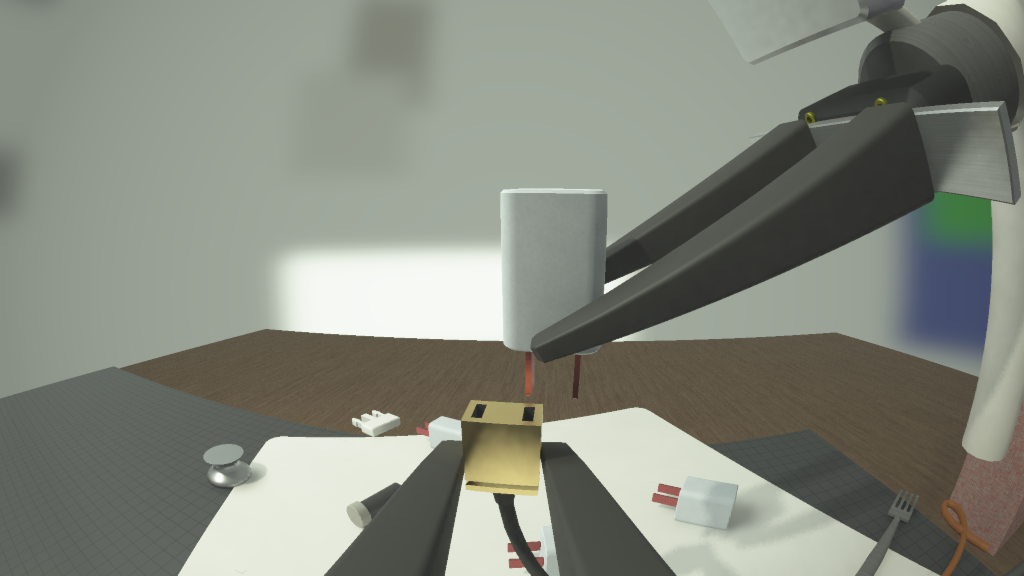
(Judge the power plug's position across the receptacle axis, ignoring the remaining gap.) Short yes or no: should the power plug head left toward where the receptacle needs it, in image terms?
Yes
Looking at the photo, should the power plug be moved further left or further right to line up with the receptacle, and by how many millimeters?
Further left, 12.9 mm
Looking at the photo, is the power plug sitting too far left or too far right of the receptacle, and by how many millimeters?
Too far right, 12.9 mm
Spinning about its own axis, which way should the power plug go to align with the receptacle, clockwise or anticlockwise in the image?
It should go anticlockwise.
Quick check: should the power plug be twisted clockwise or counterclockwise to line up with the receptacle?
counterclockwise
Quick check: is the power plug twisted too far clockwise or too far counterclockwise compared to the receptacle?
clockwise
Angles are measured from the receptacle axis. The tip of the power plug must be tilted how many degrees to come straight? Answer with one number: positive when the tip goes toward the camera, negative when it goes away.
+6°
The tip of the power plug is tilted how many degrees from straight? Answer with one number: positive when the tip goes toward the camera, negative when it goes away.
-6°
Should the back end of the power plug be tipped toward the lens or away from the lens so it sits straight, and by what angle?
Away from the lens, 6°
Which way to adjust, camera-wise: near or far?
Near.
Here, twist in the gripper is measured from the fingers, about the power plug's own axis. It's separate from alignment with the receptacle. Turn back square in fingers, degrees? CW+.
-5°
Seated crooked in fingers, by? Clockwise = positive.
+5°
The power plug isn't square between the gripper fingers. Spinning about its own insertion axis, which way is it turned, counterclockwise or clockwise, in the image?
clockwise
